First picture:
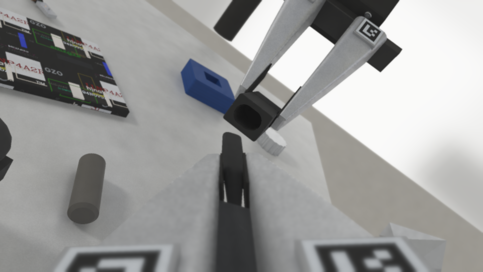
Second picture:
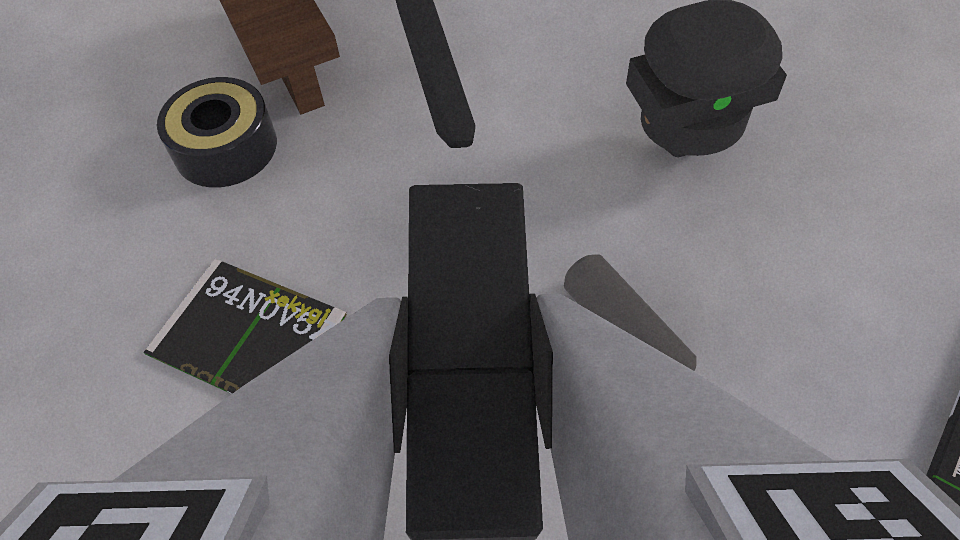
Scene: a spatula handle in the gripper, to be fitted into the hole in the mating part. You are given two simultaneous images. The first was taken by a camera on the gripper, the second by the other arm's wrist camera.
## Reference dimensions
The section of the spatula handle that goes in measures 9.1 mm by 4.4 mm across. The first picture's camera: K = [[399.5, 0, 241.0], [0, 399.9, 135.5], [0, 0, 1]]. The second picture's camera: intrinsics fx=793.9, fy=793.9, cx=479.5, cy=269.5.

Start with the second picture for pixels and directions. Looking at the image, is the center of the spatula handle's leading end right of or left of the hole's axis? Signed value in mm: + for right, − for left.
-0.8
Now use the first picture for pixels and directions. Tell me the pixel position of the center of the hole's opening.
(247, 117)
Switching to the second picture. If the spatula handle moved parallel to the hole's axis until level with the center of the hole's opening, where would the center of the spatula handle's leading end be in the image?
(462, 224)
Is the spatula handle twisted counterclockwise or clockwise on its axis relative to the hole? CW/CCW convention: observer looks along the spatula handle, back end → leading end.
Counterclockwise
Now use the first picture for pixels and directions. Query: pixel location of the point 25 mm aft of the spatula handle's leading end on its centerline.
(232, 151)
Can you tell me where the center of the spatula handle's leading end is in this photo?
(231, 135)
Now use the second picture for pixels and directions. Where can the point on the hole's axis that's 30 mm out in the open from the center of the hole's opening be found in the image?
(463, 80)
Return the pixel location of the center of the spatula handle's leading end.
(461, 144)
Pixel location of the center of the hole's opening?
(466, 204)
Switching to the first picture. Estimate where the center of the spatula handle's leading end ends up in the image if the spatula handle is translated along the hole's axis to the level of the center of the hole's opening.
(239, 130)
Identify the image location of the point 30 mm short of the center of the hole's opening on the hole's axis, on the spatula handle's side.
(236, 123)
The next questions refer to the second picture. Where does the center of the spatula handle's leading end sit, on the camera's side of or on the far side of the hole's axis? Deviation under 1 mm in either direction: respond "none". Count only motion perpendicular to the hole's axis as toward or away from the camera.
Far side
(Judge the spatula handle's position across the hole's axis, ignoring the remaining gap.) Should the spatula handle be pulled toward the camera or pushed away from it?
pulled
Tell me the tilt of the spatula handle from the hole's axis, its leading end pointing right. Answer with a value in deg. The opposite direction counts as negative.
14
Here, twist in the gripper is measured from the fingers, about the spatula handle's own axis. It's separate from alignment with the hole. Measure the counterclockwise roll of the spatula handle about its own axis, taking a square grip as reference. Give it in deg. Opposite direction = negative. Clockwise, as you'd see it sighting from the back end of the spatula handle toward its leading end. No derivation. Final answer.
-19
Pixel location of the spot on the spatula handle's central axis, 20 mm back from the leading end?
(437, 71)
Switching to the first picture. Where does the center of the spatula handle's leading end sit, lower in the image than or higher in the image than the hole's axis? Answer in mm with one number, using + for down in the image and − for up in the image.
7.0
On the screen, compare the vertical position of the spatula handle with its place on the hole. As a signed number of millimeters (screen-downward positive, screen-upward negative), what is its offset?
+7.0 mm
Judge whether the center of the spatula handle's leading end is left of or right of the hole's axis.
Left
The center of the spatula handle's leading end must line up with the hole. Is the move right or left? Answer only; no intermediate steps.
Right
